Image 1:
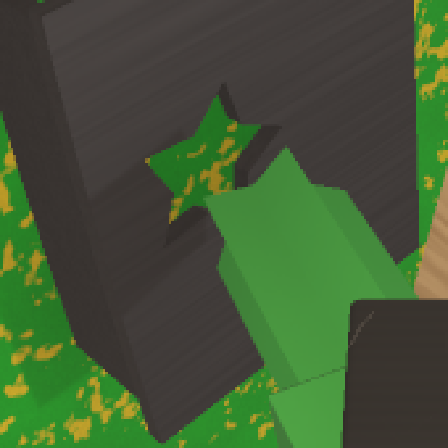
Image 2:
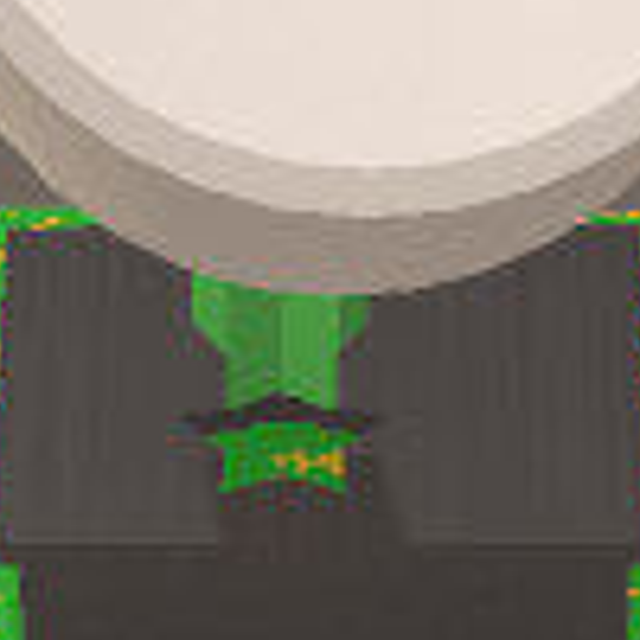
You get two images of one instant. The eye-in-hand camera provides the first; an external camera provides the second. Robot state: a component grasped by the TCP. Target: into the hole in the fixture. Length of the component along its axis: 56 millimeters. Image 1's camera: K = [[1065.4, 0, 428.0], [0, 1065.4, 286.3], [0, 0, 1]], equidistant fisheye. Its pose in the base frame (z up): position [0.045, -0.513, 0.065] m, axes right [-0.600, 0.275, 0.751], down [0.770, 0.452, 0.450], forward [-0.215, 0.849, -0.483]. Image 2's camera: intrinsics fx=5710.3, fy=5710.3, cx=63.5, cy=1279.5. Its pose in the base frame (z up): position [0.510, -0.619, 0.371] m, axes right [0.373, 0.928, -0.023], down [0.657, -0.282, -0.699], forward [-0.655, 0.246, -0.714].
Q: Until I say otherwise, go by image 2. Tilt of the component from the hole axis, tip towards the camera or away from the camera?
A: Away
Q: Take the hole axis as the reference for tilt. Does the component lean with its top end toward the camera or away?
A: toward
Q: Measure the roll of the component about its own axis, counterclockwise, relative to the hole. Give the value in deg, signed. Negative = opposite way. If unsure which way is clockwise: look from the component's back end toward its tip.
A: +1
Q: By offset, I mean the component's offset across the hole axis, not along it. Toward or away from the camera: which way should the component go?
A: Away from the camera
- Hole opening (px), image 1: (213, 168)
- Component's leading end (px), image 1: (271, 213)
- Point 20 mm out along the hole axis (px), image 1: (312, 228)
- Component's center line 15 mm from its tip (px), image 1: (313, 285)
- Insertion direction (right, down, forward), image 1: [-0.75, -0.45, 0.48]
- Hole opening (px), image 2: (283, 436)
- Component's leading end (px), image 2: (279, 347)
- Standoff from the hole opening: 14.2 mm
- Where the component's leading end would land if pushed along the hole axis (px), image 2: (279, 446)
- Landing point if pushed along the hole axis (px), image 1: (203, 171)
